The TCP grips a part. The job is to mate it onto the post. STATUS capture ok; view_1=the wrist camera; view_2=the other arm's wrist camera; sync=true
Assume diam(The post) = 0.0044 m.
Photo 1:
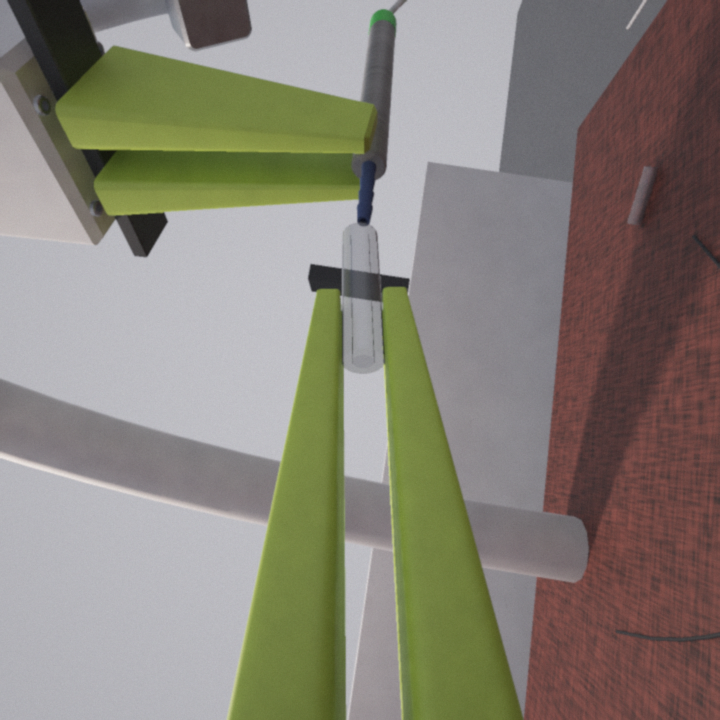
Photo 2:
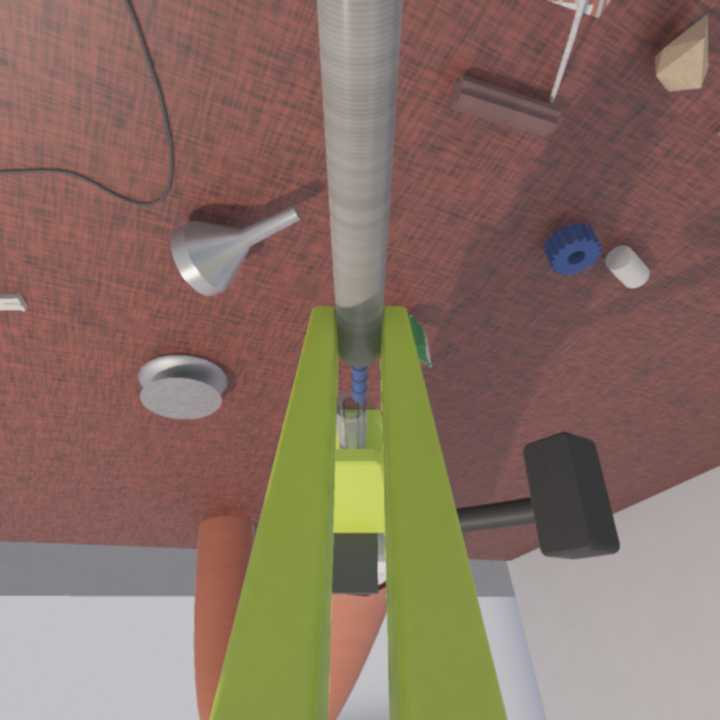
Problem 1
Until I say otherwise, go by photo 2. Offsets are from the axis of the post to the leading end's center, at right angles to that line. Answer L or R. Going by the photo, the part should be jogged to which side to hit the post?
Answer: R

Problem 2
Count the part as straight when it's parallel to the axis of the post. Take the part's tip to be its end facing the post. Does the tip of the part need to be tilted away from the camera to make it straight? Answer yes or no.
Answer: yes

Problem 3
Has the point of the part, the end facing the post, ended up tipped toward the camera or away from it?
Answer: Toward the camera

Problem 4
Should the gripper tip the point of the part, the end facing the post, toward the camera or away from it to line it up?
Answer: Away from it

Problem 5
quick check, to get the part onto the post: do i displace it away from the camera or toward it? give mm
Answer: away from the camera, 0.8 mm
